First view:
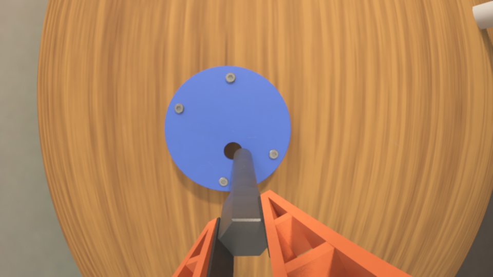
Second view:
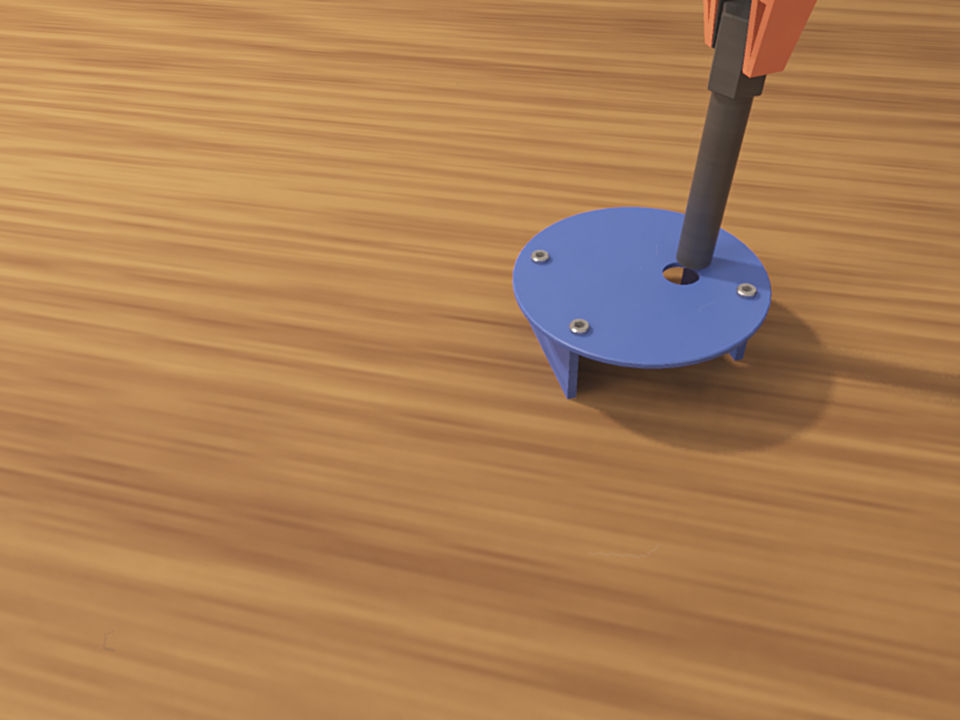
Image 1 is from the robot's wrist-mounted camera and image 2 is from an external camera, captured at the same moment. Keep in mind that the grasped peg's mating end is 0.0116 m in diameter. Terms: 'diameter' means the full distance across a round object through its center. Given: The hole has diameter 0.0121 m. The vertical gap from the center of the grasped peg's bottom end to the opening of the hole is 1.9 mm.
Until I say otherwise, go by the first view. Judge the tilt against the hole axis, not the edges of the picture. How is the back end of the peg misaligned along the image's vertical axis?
Tilted down

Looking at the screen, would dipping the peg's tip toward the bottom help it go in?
Yes

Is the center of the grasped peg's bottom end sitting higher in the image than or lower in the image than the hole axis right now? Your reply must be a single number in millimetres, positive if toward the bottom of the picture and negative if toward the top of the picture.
3.3

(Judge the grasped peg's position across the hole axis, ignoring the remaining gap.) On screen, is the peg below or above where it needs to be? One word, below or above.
below
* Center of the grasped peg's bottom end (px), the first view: (242, 157)
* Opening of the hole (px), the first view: (233, 151)
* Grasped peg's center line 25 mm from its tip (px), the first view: (243, 171)
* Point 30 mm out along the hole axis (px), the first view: (232, 165)
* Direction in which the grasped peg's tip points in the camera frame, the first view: [-0.01, -0.20, 0.98]
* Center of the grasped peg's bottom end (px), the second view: (693, 258)
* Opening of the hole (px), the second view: (681, 273)
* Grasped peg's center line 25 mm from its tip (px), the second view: (709, 192)
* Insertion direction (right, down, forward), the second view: [0.04, 0.72, 0.69]
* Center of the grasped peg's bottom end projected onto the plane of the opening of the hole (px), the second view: (692, 263)
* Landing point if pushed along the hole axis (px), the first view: (242, 156)
